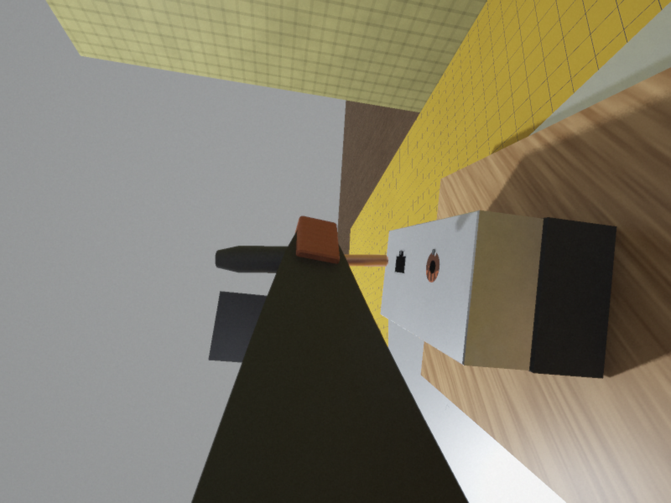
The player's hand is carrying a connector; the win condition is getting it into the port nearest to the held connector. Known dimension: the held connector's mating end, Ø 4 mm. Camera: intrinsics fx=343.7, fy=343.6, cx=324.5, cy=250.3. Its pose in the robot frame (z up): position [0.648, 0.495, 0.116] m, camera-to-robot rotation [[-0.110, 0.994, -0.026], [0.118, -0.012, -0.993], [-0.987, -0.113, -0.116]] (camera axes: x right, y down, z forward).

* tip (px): (387, 260)
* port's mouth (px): (432, 267)
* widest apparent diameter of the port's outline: 14 px
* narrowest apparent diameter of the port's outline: 6 px
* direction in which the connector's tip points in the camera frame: [1.00, 0.01, 0.02]
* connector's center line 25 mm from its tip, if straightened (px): (314, 252)
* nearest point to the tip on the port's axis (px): (388, 262)
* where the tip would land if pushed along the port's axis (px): (432, 265)
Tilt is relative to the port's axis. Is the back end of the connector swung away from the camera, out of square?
Yes
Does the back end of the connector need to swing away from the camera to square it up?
No
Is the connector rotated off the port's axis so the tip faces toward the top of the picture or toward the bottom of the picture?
up
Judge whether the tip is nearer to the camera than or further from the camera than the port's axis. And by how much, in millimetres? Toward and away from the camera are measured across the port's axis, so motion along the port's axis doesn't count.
0.5 mm further
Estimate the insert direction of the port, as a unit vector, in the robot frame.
[0.00, 0.00, -1.00]
